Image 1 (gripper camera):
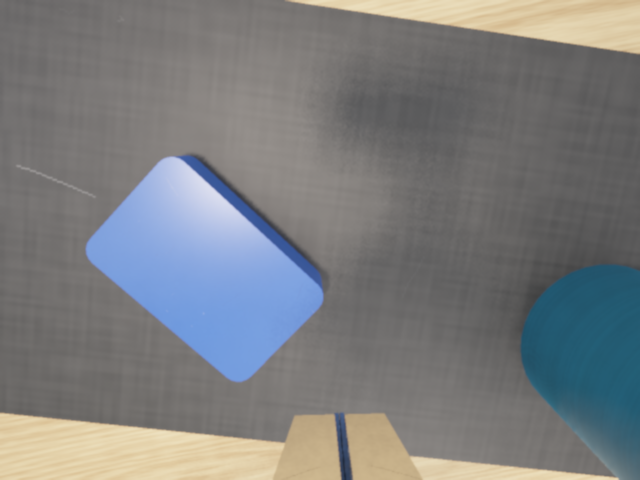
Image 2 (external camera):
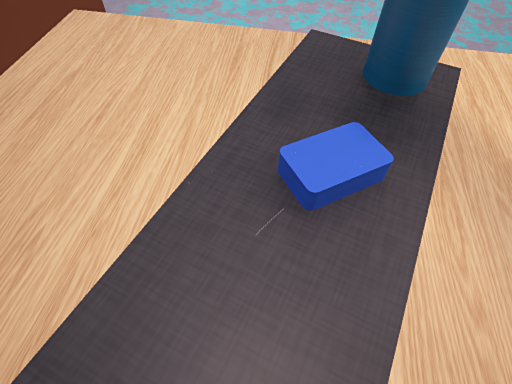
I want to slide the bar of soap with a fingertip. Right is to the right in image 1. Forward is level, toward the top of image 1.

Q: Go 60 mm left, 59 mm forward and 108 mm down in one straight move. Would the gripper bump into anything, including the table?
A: No
